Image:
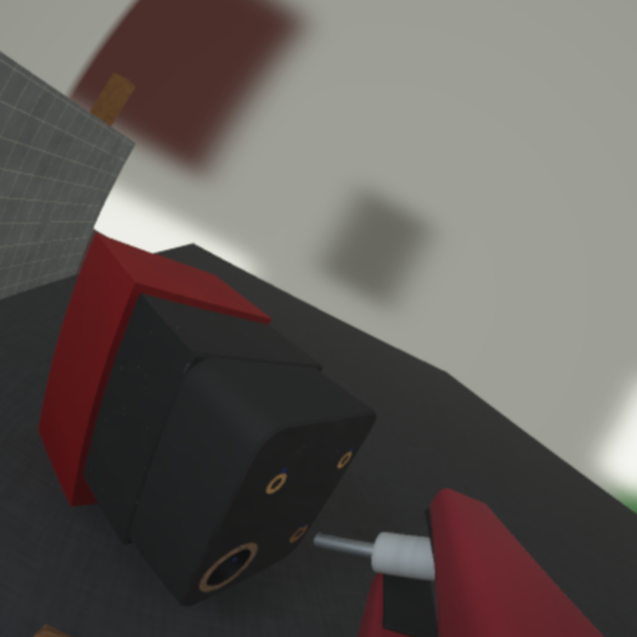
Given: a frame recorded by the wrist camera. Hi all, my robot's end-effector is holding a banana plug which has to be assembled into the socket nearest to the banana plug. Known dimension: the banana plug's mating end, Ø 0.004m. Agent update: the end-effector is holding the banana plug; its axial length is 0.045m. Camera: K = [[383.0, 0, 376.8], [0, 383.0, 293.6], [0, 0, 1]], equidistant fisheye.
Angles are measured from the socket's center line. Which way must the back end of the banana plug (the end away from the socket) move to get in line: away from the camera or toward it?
Away from the camera
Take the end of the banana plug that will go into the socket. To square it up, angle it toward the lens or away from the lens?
Toward the lens
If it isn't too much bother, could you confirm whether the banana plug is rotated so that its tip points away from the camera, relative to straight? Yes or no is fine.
Yes
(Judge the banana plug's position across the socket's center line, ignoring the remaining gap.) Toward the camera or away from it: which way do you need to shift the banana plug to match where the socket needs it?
Toward
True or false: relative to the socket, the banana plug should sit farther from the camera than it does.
False
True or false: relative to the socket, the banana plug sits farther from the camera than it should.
True
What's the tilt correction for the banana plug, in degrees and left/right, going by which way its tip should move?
25.1° right
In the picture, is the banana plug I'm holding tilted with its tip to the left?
Yes
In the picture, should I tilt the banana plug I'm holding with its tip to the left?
No
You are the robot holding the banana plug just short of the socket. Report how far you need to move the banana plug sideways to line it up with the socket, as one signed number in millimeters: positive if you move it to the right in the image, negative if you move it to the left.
+4.3 mm
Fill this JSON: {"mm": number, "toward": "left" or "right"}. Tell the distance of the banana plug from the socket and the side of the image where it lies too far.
{"mm": 4.3, "toward": "left"}
